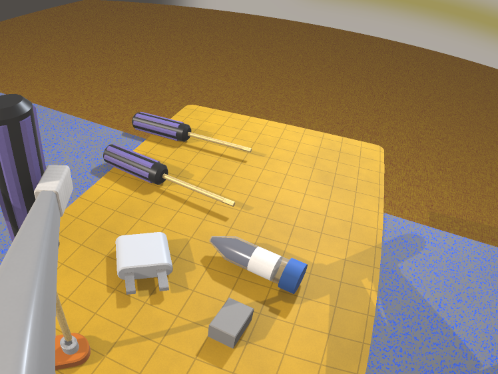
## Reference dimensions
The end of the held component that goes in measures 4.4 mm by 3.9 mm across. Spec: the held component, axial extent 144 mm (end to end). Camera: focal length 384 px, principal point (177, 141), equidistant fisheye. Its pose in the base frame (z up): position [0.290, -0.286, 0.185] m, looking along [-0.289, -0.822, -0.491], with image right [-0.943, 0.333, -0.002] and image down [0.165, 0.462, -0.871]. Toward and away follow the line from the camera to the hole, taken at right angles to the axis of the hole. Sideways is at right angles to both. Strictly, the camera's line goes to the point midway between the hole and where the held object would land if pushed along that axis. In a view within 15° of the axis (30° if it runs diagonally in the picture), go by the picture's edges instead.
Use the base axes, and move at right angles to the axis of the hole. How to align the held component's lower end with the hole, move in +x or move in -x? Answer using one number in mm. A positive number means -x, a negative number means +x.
-0.9

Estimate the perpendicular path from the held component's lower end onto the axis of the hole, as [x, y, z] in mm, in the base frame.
[0.9, 0.3, 0.0]

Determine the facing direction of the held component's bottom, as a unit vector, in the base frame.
[0.02, 0.01, -1.00]

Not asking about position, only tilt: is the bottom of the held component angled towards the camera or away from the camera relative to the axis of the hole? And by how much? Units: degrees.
towards, 1°

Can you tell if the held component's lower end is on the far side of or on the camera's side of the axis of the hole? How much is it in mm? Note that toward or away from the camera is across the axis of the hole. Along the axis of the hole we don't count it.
far side, 0.1 mm

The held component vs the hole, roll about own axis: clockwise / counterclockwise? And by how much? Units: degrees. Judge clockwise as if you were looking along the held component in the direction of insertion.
Can't tell exactly from this view: probably between 49° clockwise and 12° clockwise. A closer look or another angle would help.

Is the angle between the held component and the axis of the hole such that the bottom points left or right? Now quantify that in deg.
left, 1°
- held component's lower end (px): (68, 338)
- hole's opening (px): (68, 342)
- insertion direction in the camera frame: [0.00, 0.87, 0.49]
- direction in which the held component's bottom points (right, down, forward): [-0.01, 0.88, 0.48]
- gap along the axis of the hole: 2.9 mm
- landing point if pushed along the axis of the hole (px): (69, 341)
